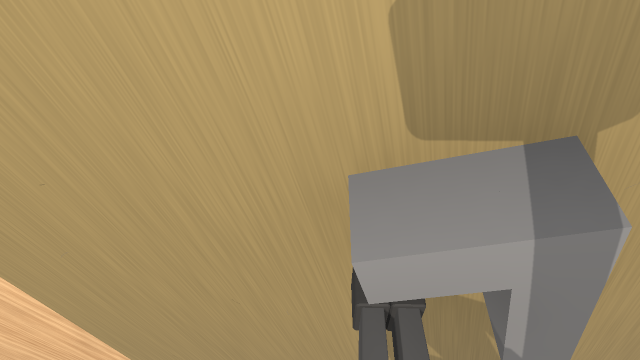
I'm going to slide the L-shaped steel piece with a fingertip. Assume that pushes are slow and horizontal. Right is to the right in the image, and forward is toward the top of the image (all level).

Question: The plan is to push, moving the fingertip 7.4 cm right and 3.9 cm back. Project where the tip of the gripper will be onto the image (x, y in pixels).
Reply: [562, 326]

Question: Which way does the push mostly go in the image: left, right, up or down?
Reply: right

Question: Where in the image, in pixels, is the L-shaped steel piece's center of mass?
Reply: [501, 257]

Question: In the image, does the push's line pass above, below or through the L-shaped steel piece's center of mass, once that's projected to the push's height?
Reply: Below it

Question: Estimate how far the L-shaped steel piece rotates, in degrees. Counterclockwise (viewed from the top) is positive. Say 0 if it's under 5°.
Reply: 23
